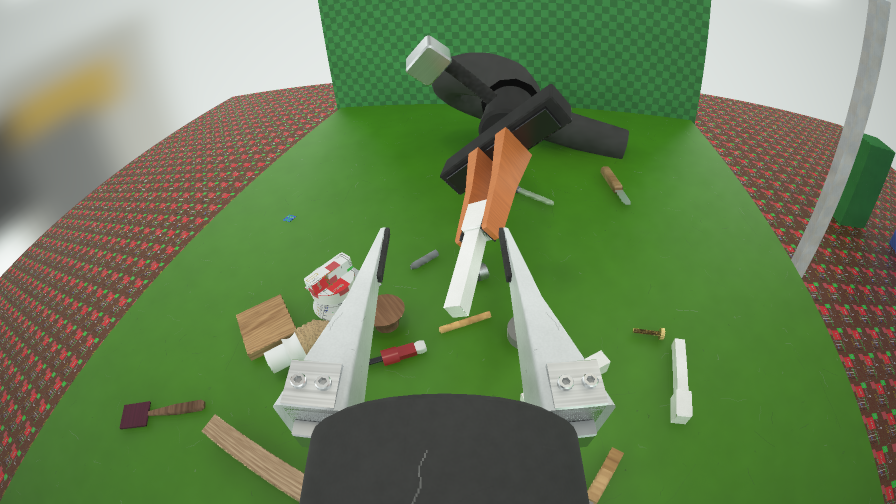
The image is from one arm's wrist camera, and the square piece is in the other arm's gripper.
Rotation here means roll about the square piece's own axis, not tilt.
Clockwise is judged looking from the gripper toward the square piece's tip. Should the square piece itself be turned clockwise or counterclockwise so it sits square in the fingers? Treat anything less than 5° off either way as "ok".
clockwise
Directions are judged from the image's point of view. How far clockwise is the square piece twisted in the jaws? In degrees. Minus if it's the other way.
17
